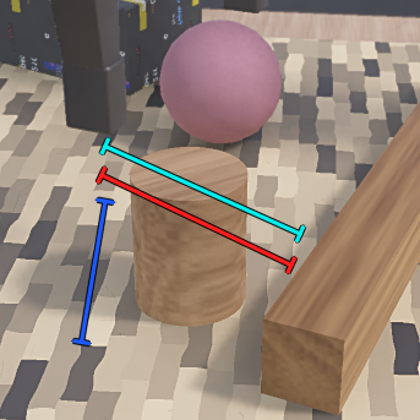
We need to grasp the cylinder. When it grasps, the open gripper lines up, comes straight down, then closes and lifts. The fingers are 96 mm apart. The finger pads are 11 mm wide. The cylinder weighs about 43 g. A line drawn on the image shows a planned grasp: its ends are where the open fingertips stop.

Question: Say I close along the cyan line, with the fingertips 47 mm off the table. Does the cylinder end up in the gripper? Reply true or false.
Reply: true
